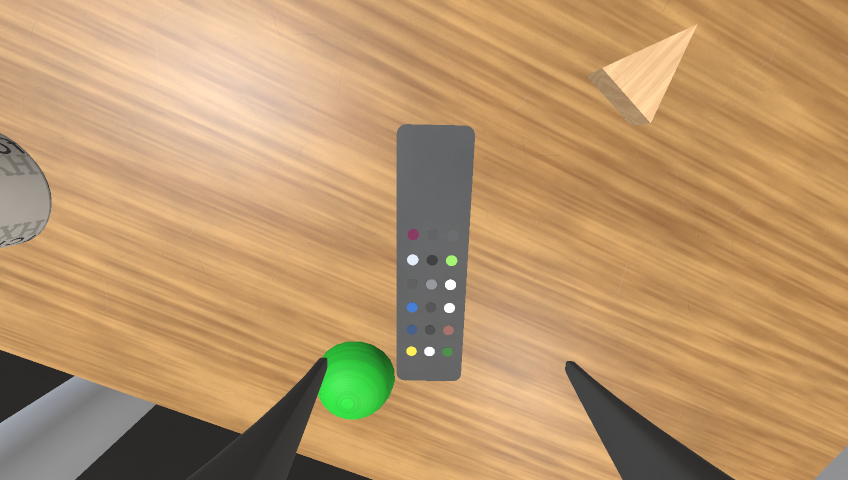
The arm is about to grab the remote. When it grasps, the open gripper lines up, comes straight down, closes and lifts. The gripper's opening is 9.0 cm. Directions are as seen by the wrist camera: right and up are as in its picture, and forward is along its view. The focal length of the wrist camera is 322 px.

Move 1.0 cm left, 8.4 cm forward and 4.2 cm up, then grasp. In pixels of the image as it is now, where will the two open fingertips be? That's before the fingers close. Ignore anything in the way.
(351, 246) and (492, 249)

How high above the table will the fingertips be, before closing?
0.9 cm

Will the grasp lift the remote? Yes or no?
Yes
